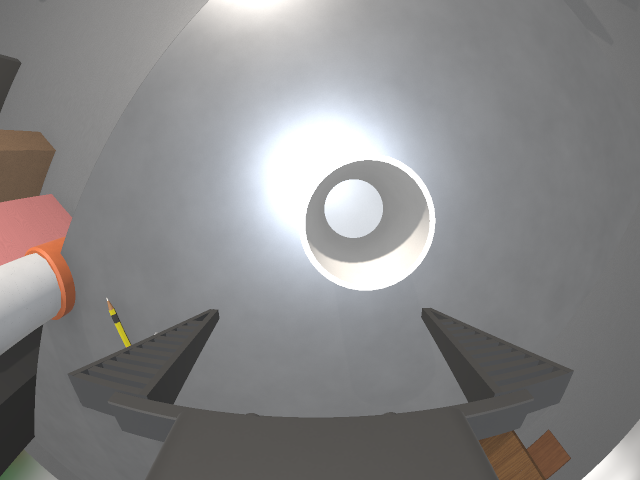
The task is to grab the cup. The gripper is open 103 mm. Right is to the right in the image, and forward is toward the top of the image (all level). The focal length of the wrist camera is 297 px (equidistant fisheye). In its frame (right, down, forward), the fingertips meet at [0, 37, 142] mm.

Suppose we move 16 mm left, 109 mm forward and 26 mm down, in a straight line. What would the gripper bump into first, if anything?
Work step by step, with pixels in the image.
Path of the gripper's tip: [320, 316] to [290, 97]
Height above the table: 106 mm to 80 mm
Nothing is in the way.
Answer: Nothing

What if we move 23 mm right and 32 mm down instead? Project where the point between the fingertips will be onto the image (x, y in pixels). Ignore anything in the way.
[359, 291]

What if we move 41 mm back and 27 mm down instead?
[320, 354]

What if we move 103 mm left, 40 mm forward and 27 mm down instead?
[149, 226]

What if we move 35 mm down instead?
[320, 289]

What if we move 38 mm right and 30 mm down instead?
[384, 291]

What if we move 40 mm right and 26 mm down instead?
[389, 294]

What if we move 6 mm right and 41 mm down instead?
[329, 285]

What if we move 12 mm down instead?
[320, 305]
